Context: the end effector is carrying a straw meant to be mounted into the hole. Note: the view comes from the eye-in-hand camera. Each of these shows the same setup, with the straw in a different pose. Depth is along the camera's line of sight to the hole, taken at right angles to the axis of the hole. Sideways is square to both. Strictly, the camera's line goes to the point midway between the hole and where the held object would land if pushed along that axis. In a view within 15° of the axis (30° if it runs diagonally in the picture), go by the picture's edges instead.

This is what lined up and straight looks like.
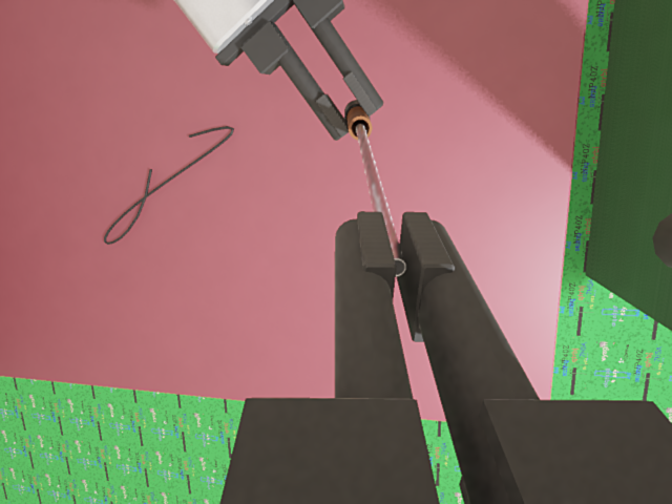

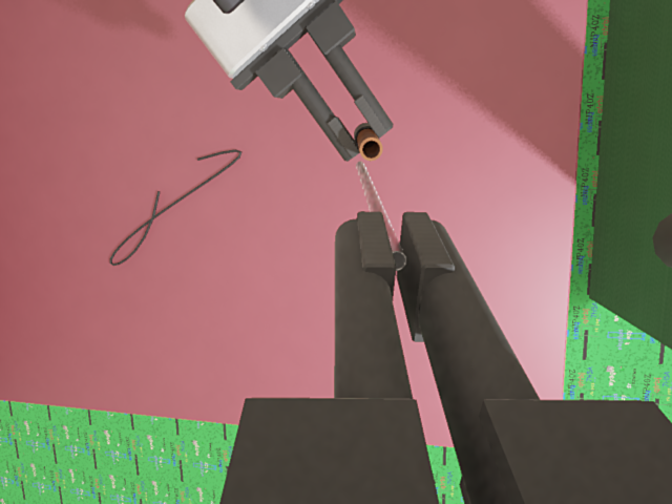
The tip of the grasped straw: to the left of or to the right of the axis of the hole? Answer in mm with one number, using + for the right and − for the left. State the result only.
-6.0

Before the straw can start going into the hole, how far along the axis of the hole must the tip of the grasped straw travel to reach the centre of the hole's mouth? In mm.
Can't tell exactly from nearly end-on: roughly 0 to 17 mm. A side view would settle it.

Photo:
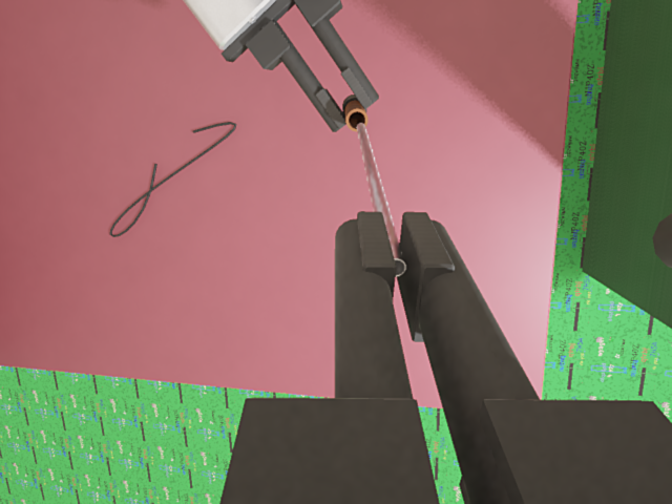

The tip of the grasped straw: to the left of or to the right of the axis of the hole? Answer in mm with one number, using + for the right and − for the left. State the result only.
1.4

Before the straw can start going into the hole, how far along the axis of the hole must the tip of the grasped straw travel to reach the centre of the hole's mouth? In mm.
Can't tell exactly from nearly end-on: roughly 10 to 35 mm. A side view would settle it.

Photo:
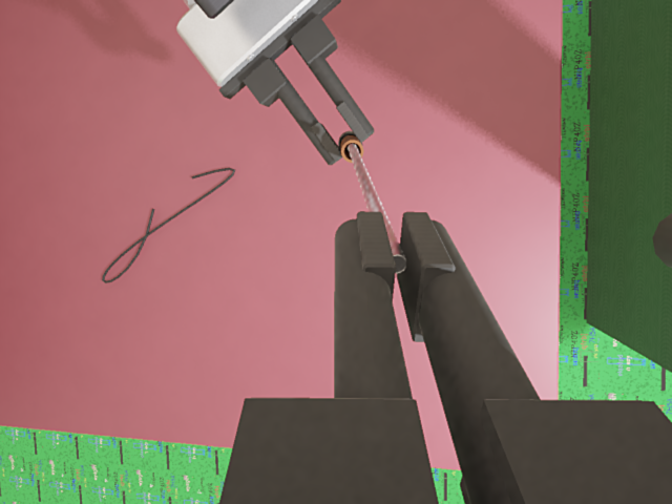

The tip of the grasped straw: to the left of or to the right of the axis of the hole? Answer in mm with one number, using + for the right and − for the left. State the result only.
-0.5

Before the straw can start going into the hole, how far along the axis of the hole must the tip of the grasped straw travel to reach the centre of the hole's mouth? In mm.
Can't tell exactly from nearly end-on: roughly 0 to 25 mm. A side view would settle it.

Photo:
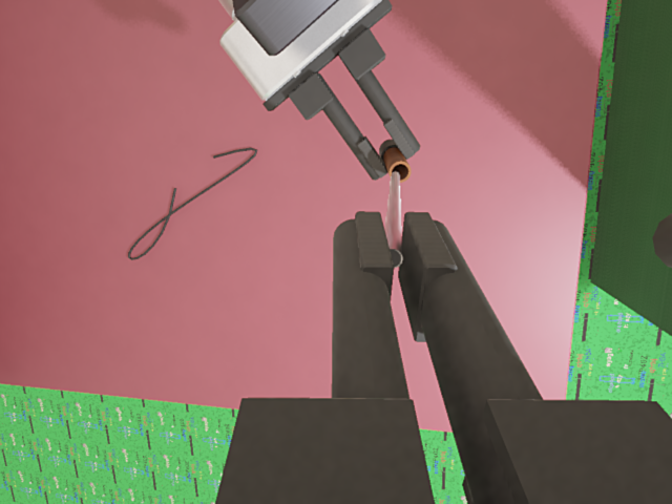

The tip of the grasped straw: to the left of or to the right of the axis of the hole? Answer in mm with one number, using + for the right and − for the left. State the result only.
-3.5

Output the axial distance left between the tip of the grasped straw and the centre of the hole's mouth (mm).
6.4
